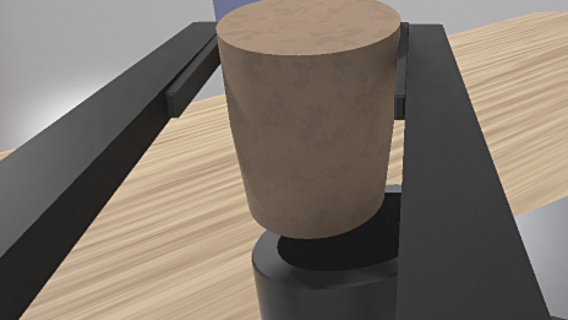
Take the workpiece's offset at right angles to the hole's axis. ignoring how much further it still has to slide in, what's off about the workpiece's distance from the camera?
it's too far
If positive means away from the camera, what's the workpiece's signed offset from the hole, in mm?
+5.0 mm
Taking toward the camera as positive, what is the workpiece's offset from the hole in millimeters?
-5.0 mm
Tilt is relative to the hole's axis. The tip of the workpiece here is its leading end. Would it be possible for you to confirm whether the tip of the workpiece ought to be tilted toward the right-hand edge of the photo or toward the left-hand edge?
It ought to be tilted toward the right-hand edge.
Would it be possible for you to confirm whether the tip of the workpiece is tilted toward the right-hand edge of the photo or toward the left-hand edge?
It is tilted toward the left-hand edge.
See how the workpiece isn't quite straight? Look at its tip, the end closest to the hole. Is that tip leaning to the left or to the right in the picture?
Left
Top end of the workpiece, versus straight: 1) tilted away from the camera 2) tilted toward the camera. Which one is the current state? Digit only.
2
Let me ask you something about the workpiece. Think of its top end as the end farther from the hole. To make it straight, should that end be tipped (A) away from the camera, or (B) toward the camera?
A
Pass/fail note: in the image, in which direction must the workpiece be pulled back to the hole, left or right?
Right
